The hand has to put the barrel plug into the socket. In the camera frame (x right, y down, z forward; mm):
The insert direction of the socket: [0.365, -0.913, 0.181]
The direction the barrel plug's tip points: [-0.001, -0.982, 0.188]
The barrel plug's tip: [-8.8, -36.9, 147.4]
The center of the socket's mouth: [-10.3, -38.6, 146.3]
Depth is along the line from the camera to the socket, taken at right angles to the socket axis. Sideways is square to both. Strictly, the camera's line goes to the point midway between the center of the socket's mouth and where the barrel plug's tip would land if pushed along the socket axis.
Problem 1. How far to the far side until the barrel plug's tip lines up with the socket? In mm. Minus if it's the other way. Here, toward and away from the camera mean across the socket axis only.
-0.9
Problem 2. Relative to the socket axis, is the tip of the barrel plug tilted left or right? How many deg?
left, 21°
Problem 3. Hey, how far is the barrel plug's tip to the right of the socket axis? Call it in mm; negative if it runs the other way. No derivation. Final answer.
2.2
